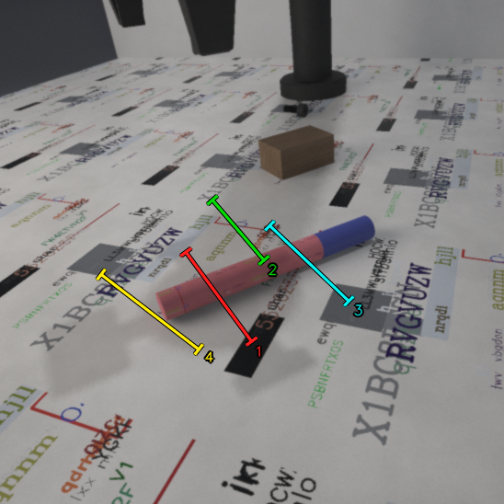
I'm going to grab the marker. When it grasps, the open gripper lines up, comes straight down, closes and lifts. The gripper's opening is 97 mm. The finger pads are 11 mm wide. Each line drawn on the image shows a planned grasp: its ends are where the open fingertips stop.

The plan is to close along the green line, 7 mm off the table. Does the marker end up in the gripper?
No.
